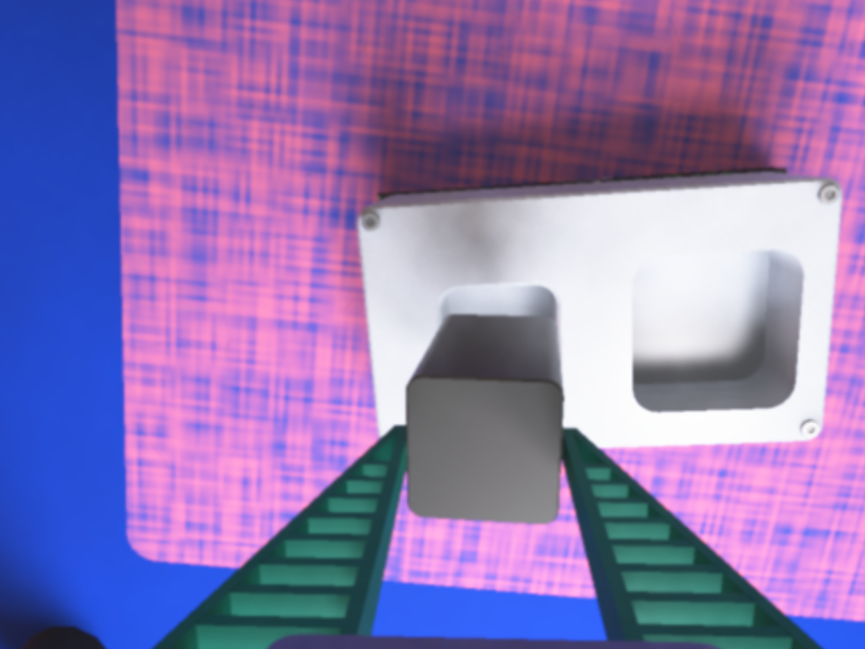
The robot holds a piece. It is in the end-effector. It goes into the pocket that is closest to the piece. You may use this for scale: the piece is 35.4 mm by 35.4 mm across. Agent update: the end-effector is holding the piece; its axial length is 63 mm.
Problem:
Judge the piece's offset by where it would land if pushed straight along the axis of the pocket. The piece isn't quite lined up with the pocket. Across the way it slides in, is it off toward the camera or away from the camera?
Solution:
toward
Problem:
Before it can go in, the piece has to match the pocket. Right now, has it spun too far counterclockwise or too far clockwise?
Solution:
clockwise
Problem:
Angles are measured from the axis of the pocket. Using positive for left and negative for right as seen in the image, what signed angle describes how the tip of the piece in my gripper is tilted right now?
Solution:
-3°
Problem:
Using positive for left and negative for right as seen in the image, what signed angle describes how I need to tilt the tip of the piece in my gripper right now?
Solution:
3°
